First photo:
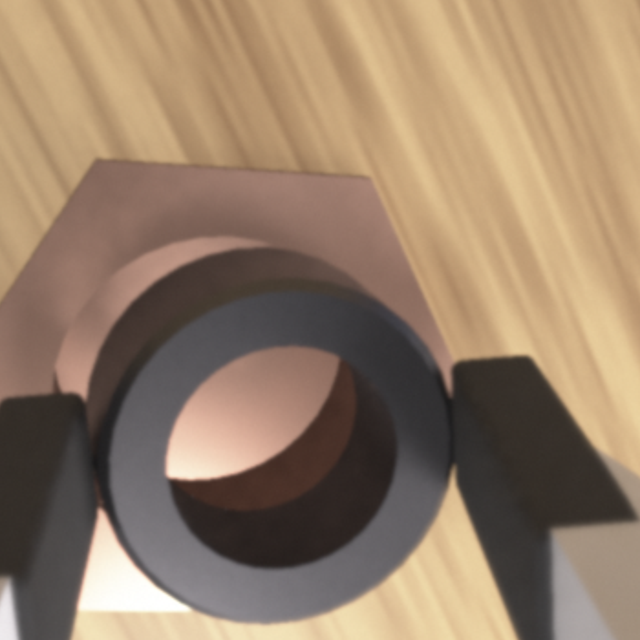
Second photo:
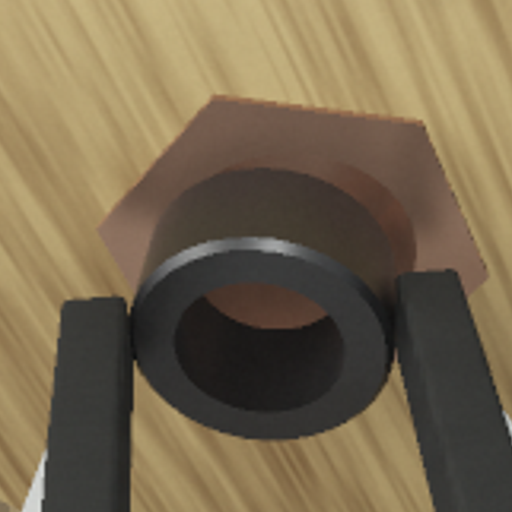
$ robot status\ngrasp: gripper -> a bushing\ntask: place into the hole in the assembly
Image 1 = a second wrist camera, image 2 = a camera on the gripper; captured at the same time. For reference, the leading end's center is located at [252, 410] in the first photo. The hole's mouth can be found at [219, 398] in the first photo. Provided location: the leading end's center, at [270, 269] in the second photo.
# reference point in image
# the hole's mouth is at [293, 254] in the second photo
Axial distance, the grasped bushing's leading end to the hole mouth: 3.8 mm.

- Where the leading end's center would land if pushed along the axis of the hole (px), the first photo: [248, 399]
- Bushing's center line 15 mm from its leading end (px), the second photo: [259, 346]

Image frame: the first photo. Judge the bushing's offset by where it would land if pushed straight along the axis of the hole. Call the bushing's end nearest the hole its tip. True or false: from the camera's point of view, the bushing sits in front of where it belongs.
False

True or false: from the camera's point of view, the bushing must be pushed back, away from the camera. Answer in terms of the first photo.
False
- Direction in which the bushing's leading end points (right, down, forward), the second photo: [0.10, -0.45, 0.89]
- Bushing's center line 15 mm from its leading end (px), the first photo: [283, 458]

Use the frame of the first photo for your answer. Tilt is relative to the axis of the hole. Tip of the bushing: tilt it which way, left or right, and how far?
3° to the right

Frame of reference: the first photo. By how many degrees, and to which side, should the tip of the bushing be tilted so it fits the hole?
3° to the right
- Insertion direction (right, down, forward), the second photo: [0.03, -0.45, 0.89]
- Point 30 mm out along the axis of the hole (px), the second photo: [289, 417]
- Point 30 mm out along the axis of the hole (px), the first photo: [256, 503]
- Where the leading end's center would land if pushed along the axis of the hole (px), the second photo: [271, 251]
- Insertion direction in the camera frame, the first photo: [-0.18, -0.27, 0.95]

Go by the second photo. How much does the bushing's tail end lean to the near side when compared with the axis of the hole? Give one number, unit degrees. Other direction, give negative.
0
